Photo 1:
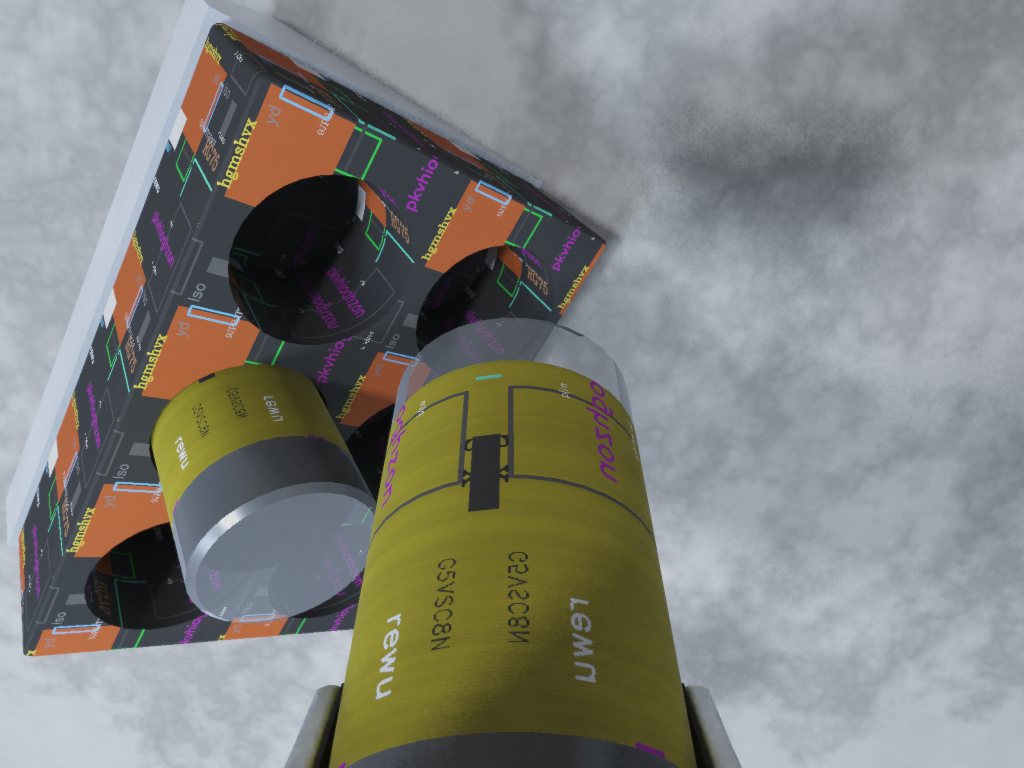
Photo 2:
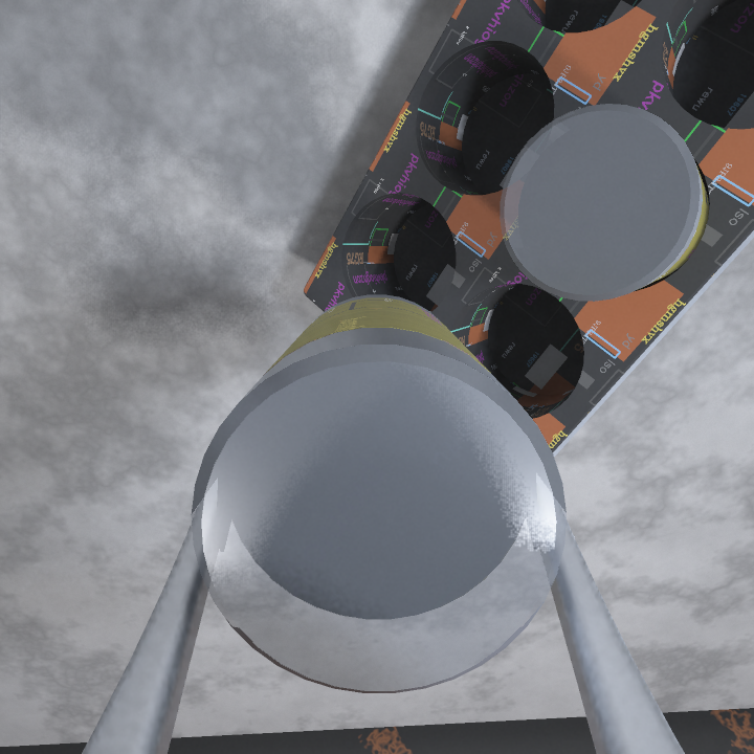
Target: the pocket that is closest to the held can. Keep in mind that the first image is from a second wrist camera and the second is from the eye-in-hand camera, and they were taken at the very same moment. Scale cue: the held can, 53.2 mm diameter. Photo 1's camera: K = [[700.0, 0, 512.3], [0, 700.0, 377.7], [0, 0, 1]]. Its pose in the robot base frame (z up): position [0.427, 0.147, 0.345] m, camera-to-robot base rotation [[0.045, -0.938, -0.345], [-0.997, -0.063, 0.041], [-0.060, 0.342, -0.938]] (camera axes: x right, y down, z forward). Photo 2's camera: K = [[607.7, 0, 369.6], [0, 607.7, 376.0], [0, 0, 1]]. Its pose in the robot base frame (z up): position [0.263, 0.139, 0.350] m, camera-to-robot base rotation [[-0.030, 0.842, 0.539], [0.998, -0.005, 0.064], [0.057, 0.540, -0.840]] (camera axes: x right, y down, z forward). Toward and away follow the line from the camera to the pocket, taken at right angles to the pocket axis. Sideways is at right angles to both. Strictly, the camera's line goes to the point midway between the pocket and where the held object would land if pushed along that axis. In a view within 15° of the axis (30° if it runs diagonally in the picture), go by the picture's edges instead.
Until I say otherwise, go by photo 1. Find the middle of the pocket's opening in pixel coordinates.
(327, 265)
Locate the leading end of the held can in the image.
(512, 404)
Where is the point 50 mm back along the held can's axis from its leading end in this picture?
(512, 596)
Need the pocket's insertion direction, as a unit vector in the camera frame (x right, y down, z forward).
[-0.49, -0.57, 0.66]
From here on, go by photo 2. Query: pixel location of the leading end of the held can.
(376, 380)
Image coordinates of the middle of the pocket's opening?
(512, 353)
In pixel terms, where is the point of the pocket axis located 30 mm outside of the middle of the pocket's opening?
(487, 365)
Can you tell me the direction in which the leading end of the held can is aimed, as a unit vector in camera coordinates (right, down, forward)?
[0.01, -0.20, 0.98]
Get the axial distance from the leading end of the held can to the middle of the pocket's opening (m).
0.0769 m
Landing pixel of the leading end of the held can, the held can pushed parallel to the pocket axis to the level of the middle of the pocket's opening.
(467, 346)
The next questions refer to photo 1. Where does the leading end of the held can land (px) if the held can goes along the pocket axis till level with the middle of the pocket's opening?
(388, 253)
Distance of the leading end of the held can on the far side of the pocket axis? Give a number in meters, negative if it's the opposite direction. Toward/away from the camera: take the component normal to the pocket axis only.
0.0092
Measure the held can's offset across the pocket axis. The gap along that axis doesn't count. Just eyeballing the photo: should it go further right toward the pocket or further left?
It should go further left.
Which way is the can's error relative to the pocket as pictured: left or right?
Right
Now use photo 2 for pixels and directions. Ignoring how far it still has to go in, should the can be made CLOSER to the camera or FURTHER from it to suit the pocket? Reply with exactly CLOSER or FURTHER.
CLOSER
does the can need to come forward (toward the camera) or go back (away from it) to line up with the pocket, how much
forward, 16.4 mm
